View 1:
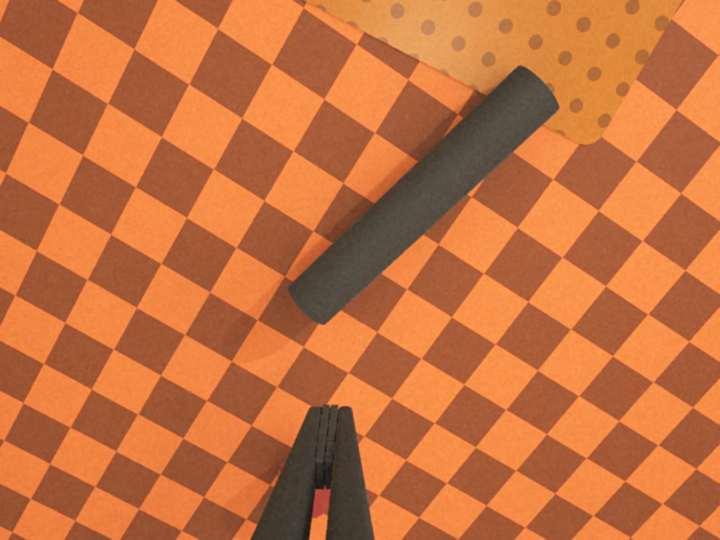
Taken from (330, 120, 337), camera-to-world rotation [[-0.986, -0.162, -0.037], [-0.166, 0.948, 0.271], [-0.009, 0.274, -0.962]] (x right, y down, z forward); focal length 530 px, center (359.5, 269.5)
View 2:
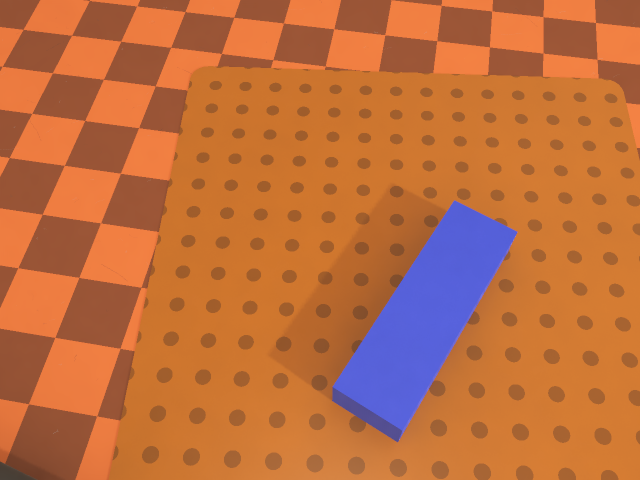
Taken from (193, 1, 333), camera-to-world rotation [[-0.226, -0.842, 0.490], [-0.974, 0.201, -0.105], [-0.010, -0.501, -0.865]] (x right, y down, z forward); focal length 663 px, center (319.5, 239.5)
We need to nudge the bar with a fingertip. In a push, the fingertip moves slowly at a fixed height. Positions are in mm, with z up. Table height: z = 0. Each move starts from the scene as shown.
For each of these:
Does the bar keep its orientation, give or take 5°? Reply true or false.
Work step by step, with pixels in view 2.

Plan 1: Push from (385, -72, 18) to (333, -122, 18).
Center of mass: (427, 313)
Path: (374, 208) to (490, 269)
Looking along the push, its line passes 38 mm left of the center of mass.
Pushing on the left turns it clockwise.
Answer: false

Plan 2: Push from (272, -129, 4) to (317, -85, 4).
Center of mass: (427, 313)
Path: (540, 383) to (430, 321)
The line of the push goes through the center of mass.
That leaves almost no lever to turn it.
Answer: true

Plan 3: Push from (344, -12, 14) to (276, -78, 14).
Center of mass: (427, 313)
Path: (284, 297) to (444, 392)
Looking along the push, its line passes 34 mm right of the center of mass.
Pushing on the right turns it counterclockwise.
Answer: false
